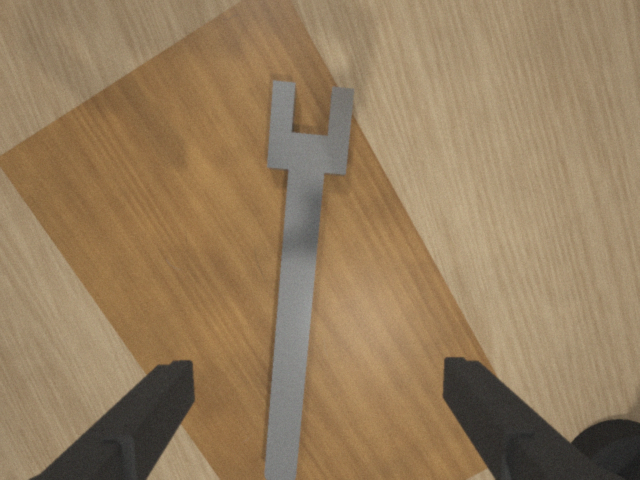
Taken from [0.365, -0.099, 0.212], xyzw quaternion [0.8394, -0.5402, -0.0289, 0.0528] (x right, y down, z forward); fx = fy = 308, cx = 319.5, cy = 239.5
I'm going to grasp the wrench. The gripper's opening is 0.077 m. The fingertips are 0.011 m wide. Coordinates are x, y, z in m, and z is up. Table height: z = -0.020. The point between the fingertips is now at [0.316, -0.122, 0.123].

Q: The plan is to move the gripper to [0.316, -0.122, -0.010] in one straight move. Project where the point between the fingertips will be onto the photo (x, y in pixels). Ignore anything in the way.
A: [318, 277]

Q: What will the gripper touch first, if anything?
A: Nothing
